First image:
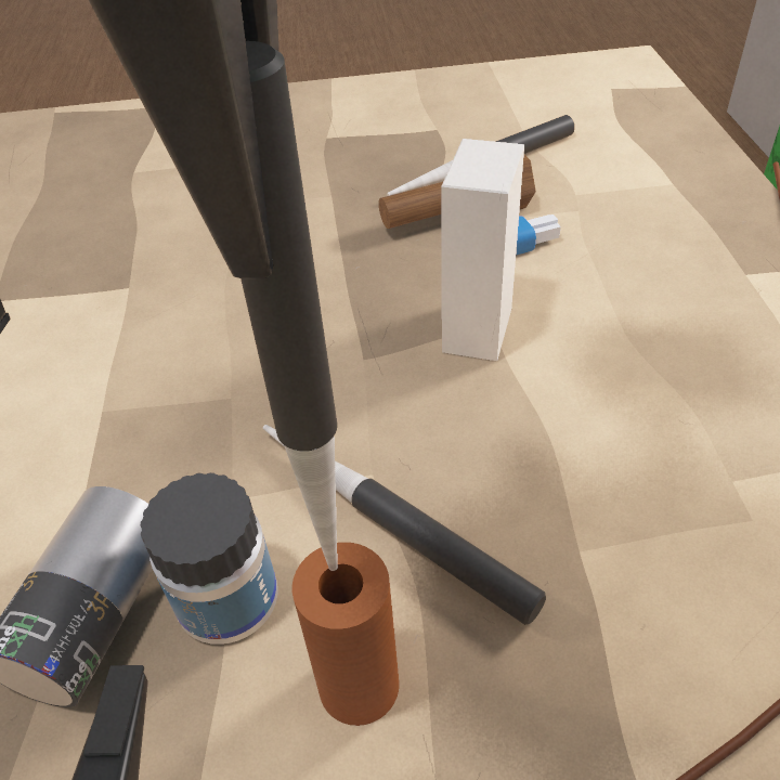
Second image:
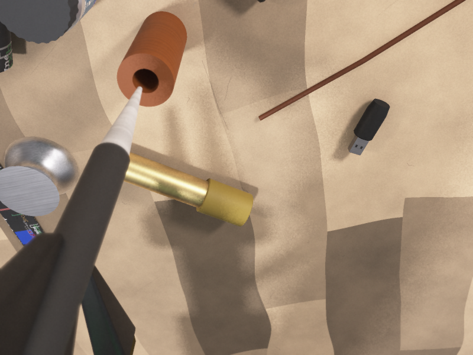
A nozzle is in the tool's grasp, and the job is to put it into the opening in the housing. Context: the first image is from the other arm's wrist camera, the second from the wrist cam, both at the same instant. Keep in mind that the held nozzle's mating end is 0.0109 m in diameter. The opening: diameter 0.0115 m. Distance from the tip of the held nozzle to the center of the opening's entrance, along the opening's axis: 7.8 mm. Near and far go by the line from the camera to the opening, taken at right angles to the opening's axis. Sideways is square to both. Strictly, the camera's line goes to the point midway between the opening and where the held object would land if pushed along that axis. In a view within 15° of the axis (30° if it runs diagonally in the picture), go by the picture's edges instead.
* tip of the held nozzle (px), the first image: (333, 567)
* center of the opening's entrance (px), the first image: (340, 583)
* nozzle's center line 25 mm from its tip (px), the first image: (321, 507)
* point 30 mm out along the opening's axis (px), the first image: (328, 515)
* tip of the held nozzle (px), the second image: (139, 88)
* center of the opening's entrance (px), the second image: (145, 81)
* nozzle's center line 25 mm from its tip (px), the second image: (127, 117)
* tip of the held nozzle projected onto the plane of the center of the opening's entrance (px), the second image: (142, 81)
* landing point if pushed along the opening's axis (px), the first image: (336, 583)
